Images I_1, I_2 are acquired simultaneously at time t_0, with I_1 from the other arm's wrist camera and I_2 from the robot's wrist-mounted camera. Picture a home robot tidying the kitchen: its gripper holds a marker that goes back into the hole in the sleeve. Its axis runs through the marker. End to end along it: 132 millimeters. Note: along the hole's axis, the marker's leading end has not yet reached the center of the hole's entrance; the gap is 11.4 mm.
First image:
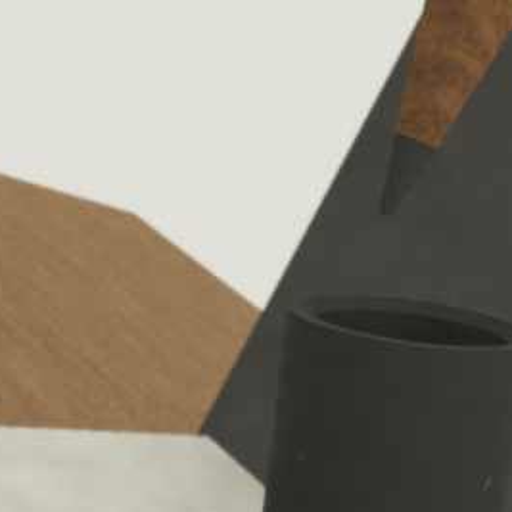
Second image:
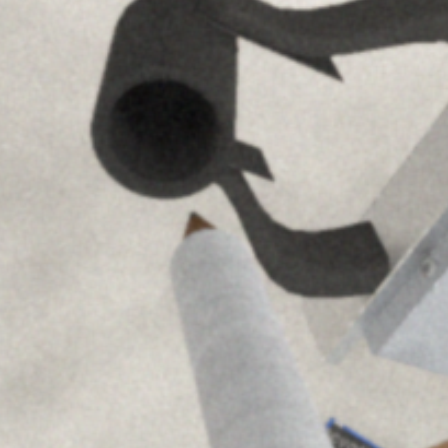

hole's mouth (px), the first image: [412, 318]
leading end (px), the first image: [385, 214]
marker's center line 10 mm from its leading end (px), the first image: [428, 108]
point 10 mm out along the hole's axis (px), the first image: [426, 223]
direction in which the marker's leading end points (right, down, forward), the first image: [-0.36, 0.88, 0.33]
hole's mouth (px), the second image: [163, 135]
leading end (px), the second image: [193, 214]
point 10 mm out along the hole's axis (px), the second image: [159, 160]
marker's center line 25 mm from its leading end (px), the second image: [208, 261]
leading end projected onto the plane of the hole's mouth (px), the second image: [195, 184]
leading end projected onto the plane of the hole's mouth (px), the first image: [368, 333]
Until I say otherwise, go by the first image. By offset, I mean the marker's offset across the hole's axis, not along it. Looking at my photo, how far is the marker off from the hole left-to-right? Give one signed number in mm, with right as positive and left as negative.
-4.2 mm
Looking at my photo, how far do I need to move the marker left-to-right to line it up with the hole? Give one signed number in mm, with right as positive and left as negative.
+4.2 mm
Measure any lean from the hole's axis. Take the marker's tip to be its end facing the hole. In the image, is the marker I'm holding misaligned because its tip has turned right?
No
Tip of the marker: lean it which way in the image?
Right
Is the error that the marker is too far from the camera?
No
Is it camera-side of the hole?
Yes.
